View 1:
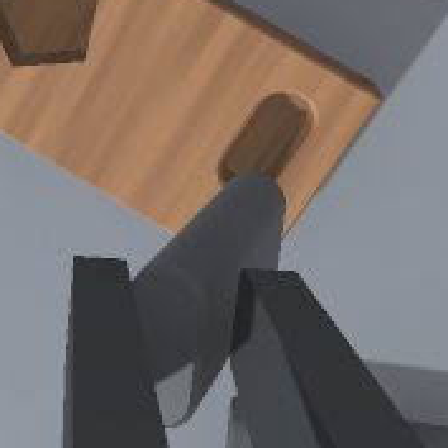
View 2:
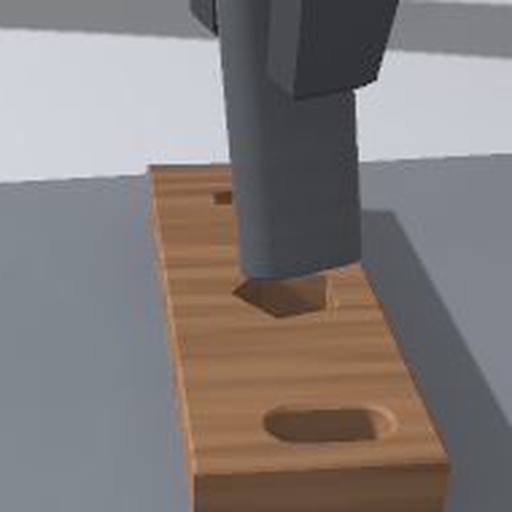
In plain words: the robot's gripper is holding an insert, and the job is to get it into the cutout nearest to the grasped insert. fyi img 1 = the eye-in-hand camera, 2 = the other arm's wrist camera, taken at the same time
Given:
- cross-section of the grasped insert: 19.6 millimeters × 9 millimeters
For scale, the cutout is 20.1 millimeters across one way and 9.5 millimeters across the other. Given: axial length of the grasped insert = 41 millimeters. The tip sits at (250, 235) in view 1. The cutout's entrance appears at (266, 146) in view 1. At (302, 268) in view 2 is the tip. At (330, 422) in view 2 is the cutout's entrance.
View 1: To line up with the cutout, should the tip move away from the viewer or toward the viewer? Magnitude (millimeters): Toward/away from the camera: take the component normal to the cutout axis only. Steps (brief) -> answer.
View 1: tip at (250, 235), cutout at (266, 146)
View 2: tip at (302, 268), cutout at (330, 422)
Let g be the gap along the axis, d the offset away from view 1's camera, and s the offset to the right in view 1
s ≈ -3.8 mm
In view 1 it looks 12.6 mm out along the axis: 0.31 g + 0.95 d + 0.03 s = 12.6
In view 2 it looks 21.7 mm out along the axis: 0.83 g - 0.43 d - 0.35 s = 21.7
Solving: g = 26.9 mm, d = 4.6 mm
Answer: 4.6 mm toward

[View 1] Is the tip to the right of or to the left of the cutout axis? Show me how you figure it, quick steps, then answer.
Tip at (250, 235), cutout at (266, 146)
Gap along the axis ≈ 26.9 mm
Pushed straight in, it lands at (246, 173)
Its miss has a component of 22.9 px to the left
Scale that way ≈ 6.11 px/mm
Offset = 22.9 / 6.11 = 3.7 mm
Answer: Left

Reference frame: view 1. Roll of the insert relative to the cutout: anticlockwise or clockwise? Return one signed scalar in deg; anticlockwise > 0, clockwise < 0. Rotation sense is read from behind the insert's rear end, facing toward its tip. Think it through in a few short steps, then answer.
Across its tip, its midline runs from (224, 229) to (277, 241)
Matched to the cutout, that would run from (228, 219) to (273, 251)
So it's rolled about 25° anticlockwise
Answer: 25

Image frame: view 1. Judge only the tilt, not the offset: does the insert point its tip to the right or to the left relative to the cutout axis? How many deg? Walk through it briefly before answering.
Tip at (250, 235)
30 mm back along its center line: (190, 312)
If it were straight, that would be at (257, 334)
The difference has a component of 65.2 px to the left
At about 8.6 px/mm, that's 65.2 / 8.6 = 7.6 mm
Its rear end leans asin(7.6 / 30) = 15° that way, so its tip points to the right
Answer: 15 deg right

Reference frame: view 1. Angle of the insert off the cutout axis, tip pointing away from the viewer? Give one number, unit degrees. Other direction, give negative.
5
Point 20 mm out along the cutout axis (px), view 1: (272, 187)
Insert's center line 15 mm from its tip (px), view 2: (295, 162)
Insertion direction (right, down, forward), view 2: [-0.05, 0.83, 0.56]
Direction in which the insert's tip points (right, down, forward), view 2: [0.07, 0.93, 0.35]
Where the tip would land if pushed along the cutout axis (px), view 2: (293, 423)

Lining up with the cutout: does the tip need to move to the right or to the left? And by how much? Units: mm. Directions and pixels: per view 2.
5.9 mm right

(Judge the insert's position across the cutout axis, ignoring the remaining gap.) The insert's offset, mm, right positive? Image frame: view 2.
-5.9 mm
